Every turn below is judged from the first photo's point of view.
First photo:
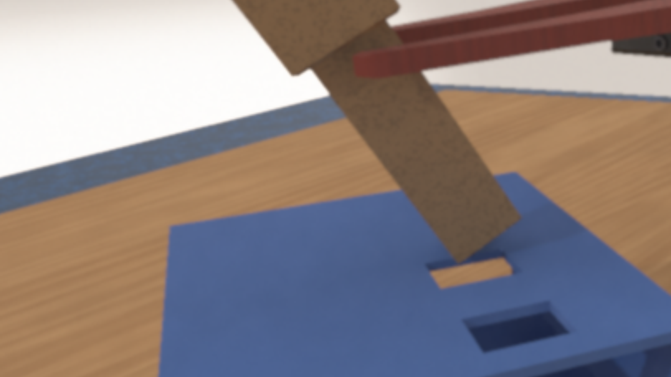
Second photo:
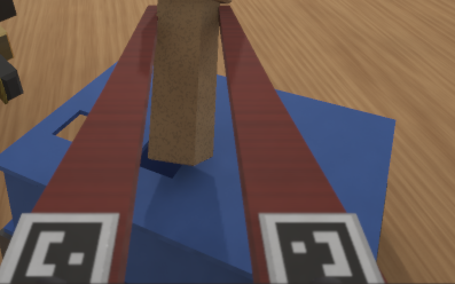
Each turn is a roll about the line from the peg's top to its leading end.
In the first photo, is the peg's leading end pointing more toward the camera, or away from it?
Away
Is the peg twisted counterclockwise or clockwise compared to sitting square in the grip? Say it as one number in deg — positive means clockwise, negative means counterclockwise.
24
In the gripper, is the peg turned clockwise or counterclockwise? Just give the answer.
Clockwise
